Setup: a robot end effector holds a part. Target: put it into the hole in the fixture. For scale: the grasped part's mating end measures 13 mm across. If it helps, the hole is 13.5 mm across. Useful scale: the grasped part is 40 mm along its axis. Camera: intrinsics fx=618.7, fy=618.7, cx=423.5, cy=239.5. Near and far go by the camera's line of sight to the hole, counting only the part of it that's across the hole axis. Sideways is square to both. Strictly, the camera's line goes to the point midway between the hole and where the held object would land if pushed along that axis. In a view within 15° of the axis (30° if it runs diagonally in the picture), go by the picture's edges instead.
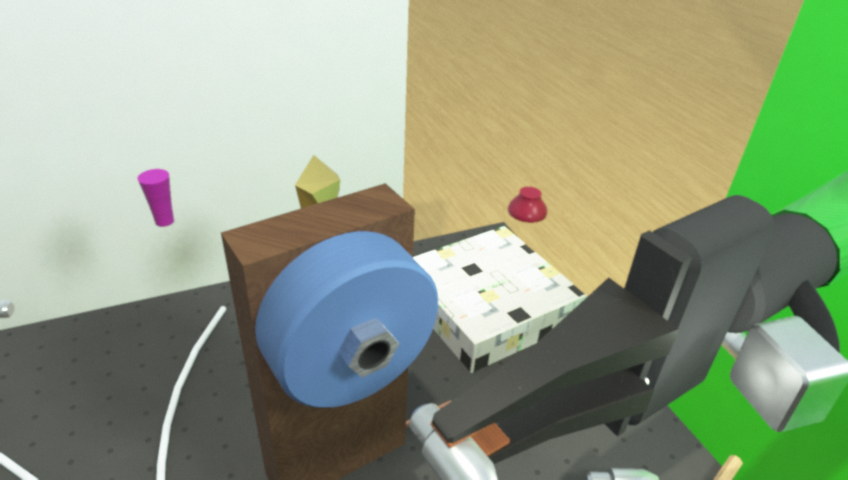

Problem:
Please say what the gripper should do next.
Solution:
It's lined up and straight, so push it straight in.
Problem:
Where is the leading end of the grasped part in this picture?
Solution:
(420, 413)
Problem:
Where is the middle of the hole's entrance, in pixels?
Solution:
(374, 354)
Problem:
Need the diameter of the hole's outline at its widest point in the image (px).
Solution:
33
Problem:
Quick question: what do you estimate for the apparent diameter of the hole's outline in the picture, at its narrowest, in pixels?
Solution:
19
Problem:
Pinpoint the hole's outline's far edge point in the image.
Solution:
(380, 362)
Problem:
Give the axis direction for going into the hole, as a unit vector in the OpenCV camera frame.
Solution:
[-0.55, -0.52, 0.65]
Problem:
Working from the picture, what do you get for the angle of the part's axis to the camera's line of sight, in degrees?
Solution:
60
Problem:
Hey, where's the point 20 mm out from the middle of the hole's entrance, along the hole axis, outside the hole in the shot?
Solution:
(400, 387)
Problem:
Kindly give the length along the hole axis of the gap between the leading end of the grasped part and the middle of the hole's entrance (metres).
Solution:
0.0348
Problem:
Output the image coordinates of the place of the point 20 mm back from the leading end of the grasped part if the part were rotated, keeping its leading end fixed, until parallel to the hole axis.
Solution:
(451, 452)
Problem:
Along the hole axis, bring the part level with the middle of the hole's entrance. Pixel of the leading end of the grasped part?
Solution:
(374, 354)
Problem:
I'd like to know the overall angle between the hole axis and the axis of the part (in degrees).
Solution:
0
